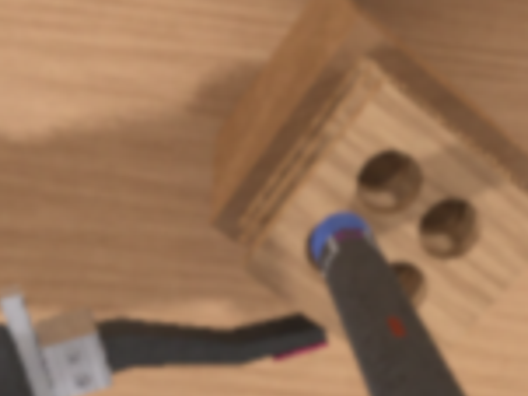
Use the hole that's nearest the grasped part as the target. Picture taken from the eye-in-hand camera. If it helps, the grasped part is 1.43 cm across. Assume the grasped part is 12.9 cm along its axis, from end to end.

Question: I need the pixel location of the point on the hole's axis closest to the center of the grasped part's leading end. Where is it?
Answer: (341, 262)

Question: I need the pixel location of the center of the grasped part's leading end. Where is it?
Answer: (340, 239)

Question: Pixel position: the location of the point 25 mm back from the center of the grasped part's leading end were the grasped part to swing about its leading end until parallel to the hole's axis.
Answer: (352, 279)

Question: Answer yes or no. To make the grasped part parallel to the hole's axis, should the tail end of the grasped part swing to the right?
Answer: No

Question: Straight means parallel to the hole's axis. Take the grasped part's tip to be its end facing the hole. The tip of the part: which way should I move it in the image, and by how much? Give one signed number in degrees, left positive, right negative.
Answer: -3.1°

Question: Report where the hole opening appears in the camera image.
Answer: (336, 247)

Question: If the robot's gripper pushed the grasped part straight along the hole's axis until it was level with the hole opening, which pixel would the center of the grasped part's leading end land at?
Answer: (336, 225)

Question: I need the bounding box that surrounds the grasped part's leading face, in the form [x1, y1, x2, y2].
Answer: [315, 214, 365, 263]

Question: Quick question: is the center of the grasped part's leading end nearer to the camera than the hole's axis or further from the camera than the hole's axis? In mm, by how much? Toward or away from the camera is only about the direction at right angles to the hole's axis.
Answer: 5.8 mm nearer

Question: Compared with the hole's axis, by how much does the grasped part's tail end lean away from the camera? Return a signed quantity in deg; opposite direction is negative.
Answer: -0.5

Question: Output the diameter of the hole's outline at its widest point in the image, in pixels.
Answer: 65

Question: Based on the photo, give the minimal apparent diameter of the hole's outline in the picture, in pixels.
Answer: 60

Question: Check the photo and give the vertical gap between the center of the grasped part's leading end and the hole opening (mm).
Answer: 10.5
